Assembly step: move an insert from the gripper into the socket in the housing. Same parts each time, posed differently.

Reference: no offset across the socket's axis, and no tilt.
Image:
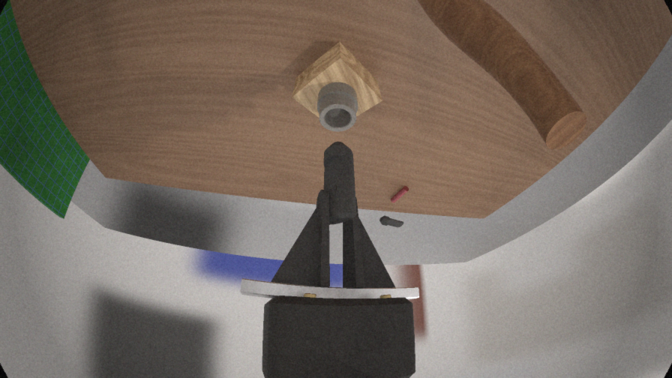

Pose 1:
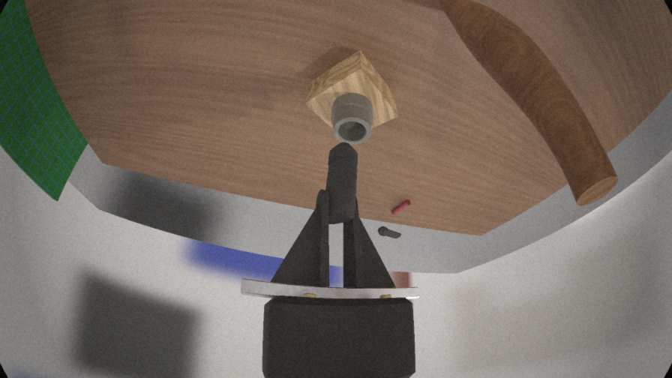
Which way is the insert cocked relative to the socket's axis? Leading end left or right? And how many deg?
right, 2°
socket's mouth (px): (352, 132)
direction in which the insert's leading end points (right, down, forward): [0.09, -0.85, 0.52]
